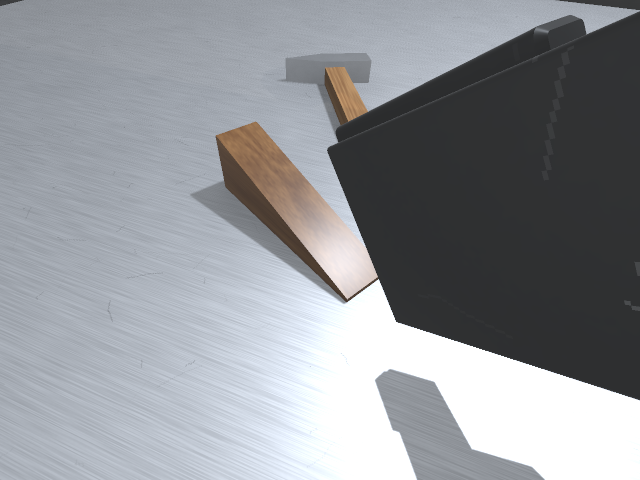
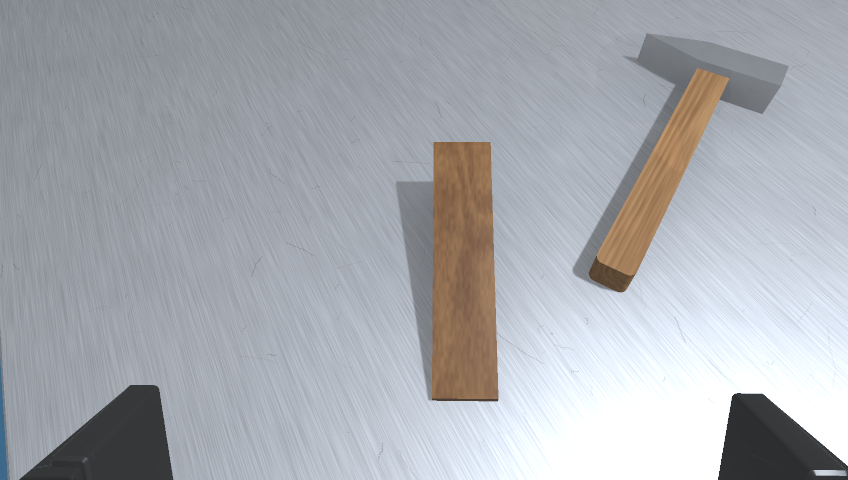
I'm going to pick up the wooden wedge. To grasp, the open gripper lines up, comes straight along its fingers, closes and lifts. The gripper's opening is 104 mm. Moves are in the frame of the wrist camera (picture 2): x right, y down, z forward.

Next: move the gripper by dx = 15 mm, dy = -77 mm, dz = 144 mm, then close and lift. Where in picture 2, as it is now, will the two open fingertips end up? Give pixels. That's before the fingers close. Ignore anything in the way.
(351, 158) and (575, 158)

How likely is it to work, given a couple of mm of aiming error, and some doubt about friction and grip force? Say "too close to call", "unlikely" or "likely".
unlikely

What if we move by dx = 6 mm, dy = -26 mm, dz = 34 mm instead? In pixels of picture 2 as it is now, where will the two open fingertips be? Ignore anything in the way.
(256, 289) and (668, 292)
